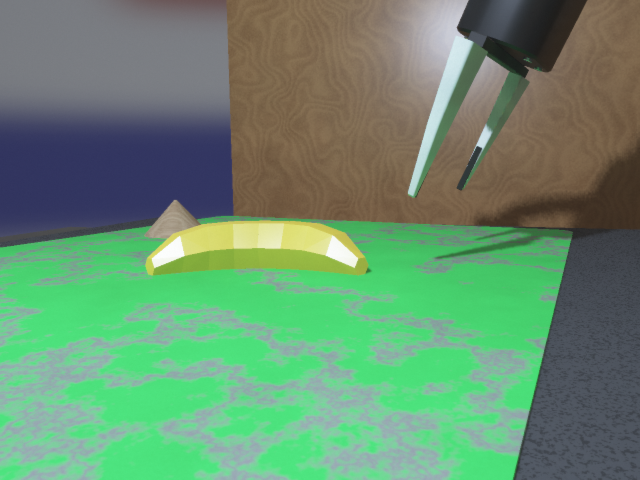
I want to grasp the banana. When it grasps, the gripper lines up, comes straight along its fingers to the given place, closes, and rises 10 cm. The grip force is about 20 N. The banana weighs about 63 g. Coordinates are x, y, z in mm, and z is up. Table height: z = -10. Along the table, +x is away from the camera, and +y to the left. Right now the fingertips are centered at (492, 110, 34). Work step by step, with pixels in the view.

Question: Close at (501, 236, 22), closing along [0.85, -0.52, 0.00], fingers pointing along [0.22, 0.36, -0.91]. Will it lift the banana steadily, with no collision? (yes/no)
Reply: Open fingertips: (196, 219) and (281, 208)
Their height above the table: 32 mm
Way in: clear.
Between the pads: nothing. They close 4 mm short of it.
Answer: no
